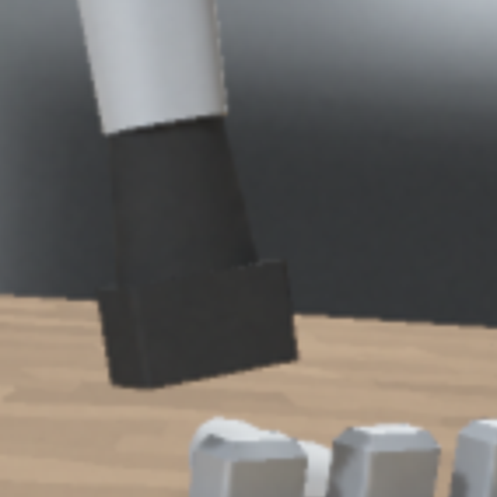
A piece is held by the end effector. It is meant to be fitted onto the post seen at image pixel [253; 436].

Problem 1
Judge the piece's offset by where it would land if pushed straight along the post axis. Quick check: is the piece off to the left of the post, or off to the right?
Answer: It's off to the left.

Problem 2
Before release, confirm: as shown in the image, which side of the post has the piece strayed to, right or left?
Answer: Left

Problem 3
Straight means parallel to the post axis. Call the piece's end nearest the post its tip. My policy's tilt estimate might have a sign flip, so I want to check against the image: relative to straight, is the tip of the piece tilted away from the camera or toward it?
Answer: The tip is tilted toward the camera.

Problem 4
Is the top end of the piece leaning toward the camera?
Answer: No

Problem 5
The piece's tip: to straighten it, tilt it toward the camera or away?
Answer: Away, by 3.4°.

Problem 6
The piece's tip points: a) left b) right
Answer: b

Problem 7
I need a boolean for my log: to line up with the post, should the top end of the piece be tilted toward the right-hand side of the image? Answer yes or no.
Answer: yes
